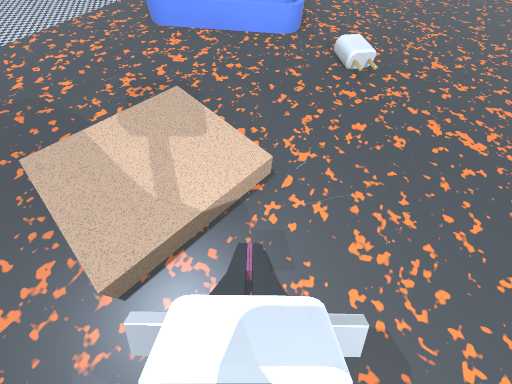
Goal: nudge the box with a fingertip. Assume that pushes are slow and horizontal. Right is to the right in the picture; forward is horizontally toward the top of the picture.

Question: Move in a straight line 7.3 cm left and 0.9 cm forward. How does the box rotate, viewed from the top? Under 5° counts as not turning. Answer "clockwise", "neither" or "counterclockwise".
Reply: clockwise
